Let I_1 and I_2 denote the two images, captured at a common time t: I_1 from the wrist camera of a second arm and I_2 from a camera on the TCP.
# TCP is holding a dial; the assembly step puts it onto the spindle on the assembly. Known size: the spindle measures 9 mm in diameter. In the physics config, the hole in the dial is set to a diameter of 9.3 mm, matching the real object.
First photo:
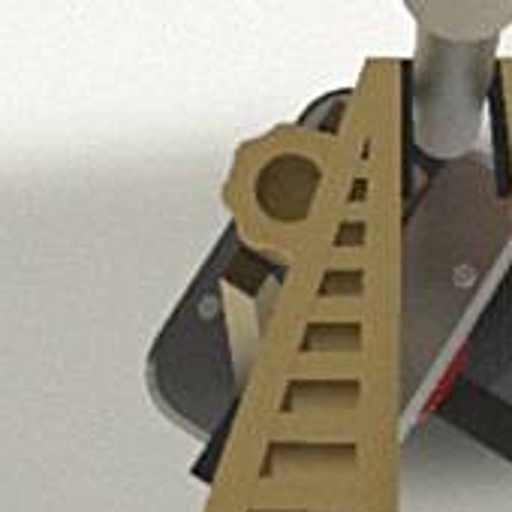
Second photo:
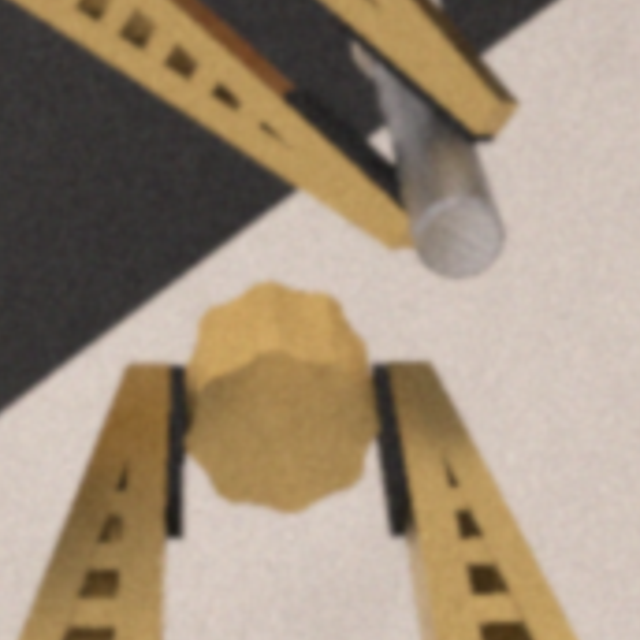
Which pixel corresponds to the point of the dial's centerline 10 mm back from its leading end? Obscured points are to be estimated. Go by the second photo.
(280,414)

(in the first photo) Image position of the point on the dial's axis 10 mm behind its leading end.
(295,202)

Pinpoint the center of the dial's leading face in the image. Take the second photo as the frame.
(276,359)

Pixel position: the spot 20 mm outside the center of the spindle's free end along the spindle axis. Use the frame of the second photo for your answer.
(489,346)

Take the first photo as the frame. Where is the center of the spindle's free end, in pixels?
(445,126)

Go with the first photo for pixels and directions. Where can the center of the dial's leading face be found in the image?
(289,188)

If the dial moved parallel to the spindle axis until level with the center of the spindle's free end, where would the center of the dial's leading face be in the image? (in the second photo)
(276,358)

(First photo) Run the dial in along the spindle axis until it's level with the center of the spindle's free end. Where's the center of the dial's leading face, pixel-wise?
(289,187)

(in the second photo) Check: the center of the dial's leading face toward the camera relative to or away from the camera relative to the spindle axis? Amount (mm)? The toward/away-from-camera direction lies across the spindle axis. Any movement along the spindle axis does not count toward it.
away, 9.8 mm

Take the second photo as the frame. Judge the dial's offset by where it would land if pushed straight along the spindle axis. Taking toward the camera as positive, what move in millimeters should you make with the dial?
9.8 mm

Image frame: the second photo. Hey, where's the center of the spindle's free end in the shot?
(460,241)

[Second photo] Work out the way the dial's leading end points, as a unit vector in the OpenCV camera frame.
[0.02, -0.56, 0.83]
